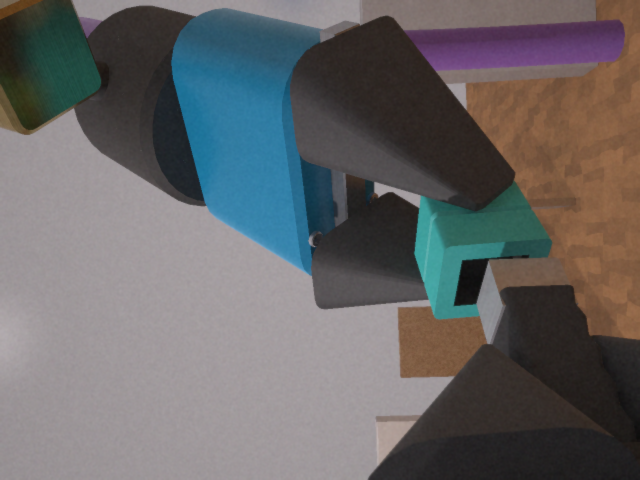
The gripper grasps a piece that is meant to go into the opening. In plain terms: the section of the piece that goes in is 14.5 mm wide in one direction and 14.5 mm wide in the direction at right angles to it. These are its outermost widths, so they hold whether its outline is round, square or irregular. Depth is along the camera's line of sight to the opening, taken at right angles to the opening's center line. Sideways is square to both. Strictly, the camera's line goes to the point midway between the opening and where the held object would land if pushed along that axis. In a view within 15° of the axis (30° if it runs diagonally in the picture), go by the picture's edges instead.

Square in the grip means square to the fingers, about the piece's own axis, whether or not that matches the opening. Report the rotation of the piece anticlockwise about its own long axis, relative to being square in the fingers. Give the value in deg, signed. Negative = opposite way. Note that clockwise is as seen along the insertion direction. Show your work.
Across its tip, its midline runs from [483, 280] to [546, 278]
Square in the fingers, that would run from [483, 280] to [546, 278]
So it's rolled about 0°
So: 0
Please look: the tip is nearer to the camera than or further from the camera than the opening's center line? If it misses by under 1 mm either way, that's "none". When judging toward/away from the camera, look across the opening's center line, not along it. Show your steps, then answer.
Tip at [514, 279], opening at [490, 281]
Gap along the axis ≈ 3.5 mm
Pushed straight in, it lands at [509, 268]
Its miss has a component of 4.5 px nearer to the camera
Scale that way ≈ 2.94 px/mm
Offset = 4.5 / 2.94 = 1.5 mm
So: nearer
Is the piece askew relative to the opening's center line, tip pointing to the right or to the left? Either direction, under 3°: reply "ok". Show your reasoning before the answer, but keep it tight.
Tip at [514, 279]
20 mm back along its center line: [542, 358]
If it were straight, that would be at [551, 353]
The difference has a component of 10.3 px to the left
At about 5.47 px/mm, that's 10.3 / 5.47 = 1.9 mm
Its tail end leans asin(1.9 / 20) = 5° that way, so its tip points to the right
So: right
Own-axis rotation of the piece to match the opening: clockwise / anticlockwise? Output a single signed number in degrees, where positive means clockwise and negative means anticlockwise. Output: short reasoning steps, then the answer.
Across its tip, its midline runs from [483, 280] to [546, 278]
Matched to the opening, that would run from [483, 280] to [546, 278]
So it's rolled about 0°
So: 0
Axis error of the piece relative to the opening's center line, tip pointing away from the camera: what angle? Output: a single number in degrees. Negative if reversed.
-3
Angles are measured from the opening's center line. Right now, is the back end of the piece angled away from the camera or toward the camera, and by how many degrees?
Away from the camera, 3 degrees
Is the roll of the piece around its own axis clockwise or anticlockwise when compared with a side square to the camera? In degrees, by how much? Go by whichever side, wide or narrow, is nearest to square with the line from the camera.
24° clockwise
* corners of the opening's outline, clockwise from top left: [462, 260], [529, 254], [515, 301], [453, 306]
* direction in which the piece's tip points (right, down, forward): [-0.01, -0.72, 0.69]
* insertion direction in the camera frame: [-0.06, -0.66, 0.75]
